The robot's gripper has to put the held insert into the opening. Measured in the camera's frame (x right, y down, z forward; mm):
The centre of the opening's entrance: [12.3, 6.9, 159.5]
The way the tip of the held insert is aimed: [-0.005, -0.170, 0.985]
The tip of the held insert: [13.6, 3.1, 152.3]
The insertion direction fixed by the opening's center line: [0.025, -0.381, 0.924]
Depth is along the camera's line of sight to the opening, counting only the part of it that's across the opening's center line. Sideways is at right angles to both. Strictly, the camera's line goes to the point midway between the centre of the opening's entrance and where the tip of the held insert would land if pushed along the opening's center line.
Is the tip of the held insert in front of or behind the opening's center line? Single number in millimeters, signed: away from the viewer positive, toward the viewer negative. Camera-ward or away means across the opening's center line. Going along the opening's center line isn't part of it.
-6.0

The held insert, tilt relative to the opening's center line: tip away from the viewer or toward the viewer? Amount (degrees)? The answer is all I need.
12° away

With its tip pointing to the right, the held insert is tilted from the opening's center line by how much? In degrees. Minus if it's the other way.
-3

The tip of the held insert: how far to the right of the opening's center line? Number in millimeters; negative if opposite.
+2.4
